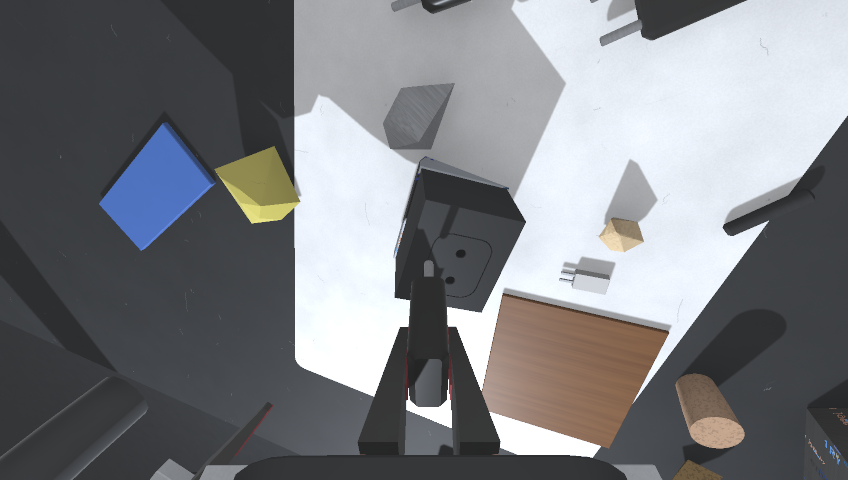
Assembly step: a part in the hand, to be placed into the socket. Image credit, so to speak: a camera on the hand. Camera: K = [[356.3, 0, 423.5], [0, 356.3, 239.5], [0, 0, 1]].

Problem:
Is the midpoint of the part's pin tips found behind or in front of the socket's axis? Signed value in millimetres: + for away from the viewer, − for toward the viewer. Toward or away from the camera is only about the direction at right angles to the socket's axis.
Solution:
-8.5

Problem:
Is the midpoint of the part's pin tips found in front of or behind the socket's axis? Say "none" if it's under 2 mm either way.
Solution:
in front

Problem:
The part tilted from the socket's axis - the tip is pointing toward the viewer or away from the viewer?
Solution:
toward

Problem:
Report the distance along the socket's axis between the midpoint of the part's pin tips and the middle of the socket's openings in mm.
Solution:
16.0 mm

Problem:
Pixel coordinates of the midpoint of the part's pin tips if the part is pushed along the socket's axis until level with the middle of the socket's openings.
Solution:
(426, 259)

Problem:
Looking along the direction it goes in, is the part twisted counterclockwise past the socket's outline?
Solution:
Yes.

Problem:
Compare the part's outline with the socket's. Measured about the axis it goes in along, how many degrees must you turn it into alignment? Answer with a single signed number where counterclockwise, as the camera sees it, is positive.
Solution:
-16.4 degrees

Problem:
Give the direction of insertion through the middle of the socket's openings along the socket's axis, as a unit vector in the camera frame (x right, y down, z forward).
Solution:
[-0.05, -0.54, 0.84]

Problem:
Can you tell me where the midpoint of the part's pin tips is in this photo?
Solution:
(428, 277)

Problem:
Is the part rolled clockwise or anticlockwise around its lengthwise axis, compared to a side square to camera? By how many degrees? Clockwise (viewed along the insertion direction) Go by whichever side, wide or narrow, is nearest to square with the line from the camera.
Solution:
anticlockwise, 0.5 degrees

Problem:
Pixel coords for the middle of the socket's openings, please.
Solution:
(455, 267)

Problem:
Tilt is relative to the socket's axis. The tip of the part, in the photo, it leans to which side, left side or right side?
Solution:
right

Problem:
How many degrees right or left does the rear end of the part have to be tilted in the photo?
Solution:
4.2° right.

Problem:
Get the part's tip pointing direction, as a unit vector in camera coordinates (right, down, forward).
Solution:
[0.02, -0.58, 0.82]
